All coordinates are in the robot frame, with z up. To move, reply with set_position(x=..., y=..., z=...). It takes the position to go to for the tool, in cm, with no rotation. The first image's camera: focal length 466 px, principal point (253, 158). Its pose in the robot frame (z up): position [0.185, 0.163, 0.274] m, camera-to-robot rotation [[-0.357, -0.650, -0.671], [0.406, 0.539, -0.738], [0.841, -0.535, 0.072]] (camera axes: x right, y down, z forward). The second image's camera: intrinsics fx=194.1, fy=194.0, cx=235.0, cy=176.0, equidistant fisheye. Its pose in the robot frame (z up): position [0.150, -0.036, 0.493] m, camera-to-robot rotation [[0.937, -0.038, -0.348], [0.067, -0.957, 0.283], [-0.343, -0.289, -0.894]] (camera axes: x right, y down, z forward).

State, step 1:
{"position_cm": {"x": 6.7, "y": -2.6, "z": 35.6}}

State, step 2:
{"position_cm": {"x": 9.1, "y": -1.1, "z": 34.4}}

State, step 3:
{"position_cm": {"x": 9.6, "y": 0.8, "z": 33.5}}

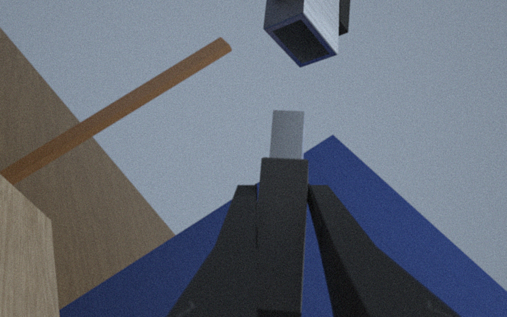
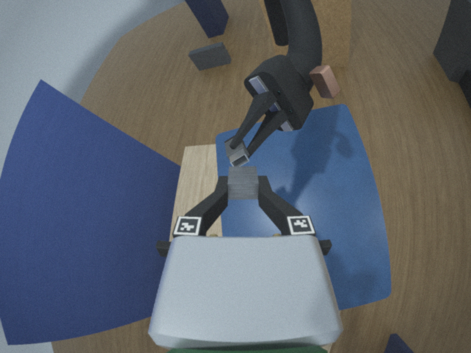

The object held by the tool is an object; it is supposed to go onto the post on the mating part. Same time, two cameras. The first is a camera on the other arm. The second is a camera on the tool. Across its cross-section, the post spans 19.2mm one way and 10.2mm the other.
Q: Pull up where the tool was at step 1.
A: {"x": 6.7, "y": -2.6, "z": 35.6}
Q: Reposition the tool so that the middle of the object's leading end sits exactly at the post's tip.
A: set_position(x=8.5, y=2.9, z=31.4)
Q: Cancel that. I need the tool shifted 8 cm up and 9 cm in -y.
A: set_position(x=9.6, y=-8.2, z=41.5)
